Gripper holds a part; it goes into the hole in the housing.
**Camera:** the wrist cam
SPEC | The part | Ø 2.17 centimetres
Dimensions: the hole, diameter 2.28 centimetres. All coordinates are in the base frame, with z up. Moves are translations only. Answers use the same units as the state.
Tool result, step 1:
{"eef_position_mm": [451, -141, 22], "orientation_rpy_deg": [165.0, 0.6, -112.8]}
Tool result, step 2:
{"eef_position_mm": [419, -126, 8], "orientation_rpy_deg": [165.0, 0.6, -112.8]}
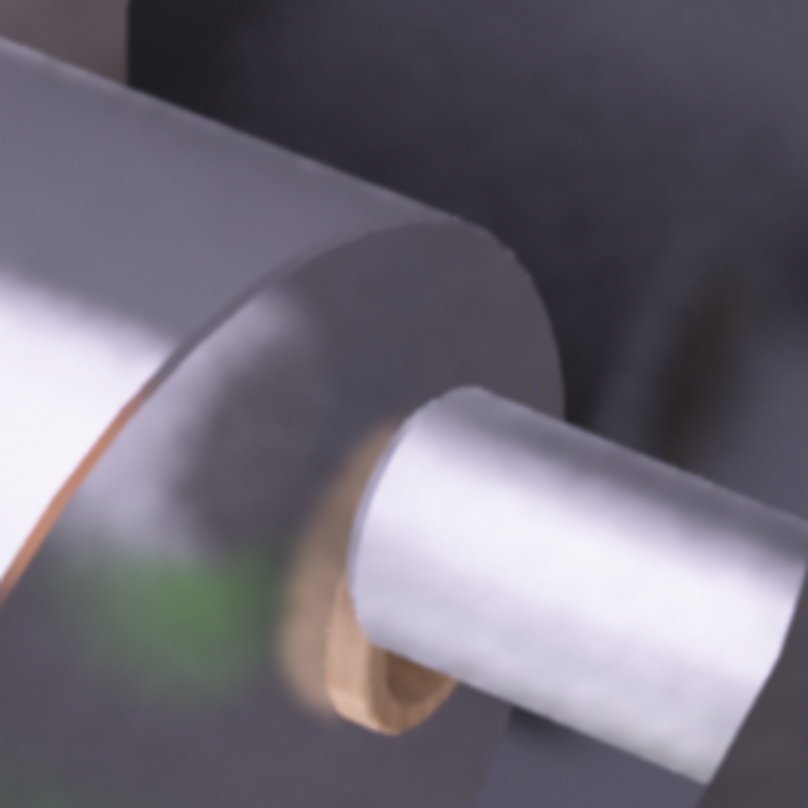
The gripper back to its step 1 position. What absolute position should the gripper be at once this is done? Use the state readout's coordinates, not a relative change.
[451, -141, 22]
